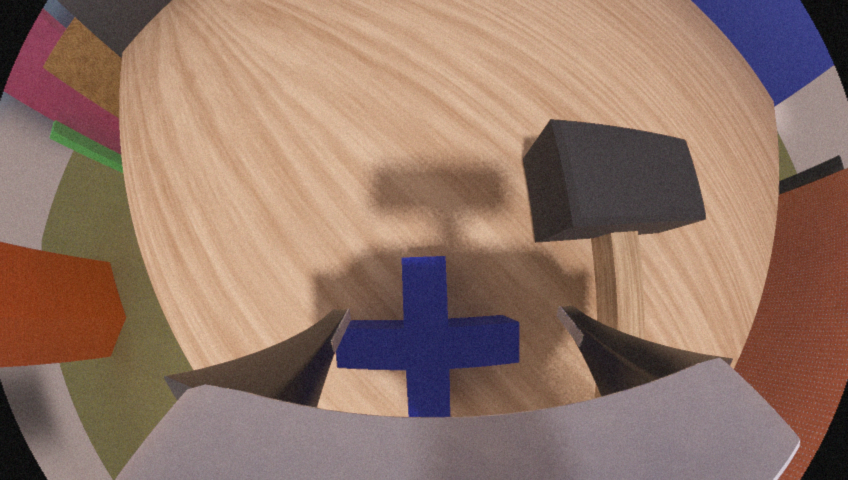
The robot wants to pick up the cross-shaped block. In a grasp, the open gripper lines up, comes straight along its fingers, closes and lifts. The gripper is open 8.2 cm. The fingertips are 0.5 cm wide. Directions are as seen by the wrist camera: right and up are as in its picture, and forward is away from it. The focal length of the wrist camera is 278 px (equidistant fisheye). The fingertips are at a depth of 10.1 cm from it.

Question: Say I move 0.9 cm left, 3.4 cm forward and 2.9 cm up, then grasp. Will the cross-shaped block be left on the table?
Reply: Yes
